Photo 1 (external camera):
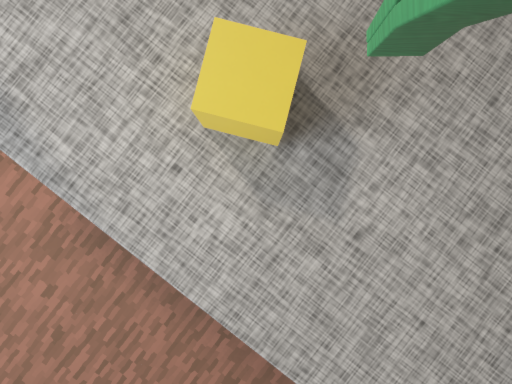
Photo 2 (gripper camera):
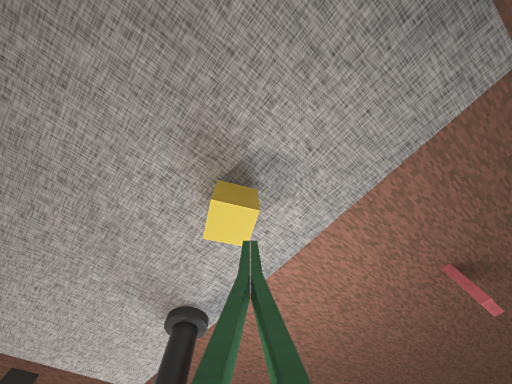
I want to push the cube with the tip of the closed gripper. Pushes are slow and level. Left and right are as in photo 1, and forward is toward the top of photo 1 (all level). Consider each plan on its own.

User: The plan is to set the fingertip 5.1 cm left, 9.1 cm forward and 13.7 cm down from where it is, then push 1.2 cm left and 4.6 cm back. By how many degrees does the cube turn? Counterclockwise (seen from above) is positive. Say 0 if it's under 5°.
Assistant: 18

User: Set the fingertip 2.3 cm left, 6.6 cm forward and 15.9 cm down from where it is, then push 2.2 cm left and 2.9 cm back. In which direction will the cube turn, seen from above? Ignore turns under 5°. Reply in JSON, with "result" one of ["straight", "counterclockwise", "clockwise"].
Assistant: {"result": "straight"}

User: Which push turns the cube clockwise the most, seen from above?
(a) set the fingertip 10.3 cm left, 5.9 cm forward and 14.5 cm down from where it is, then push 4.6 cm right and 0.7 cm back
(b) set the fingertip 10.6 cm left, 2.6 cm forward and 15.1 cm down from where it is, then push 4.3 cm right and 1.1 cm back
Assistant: (a)
